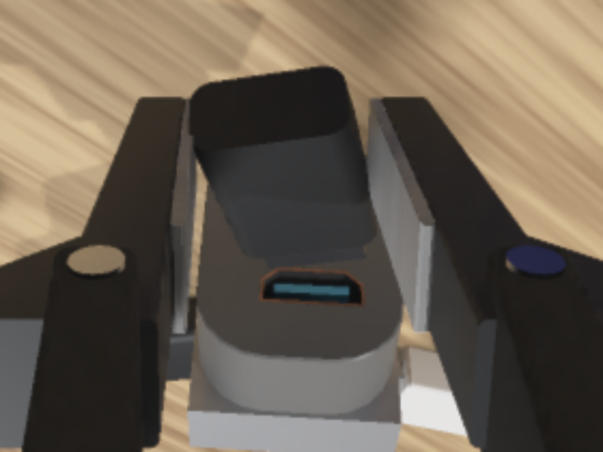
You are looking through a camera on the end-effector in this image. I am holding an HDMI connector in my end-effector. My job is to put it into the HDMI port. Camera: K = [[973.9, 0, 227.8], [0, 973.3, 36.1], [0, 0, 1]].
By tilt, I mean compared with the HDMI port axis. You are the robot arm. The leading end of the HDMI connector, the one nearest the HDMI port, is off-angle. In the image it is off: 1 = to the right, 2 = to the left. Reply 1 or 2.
1
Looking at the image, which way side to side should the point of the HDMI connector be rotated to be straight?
Left
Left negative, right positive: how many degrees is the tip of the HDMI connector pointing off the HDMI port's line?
11.1°
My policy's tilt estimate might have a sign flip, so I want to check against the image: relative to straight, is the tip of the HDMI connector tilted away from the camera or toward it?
The tip is tilted away from the camera.
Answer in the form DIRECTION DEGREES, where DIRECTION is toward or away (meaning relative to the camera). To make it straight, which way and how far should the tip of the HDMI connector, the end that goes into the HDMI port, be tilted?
toward 11.1
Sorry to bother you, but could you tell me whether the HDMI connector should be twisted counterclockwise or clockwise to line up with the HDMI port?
Clockwise
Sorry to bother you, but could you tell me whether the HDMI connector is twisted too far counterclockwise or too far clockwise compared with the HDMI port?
Counterclockwise
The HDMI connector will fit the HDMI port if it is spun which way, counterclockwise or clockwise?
clockwise
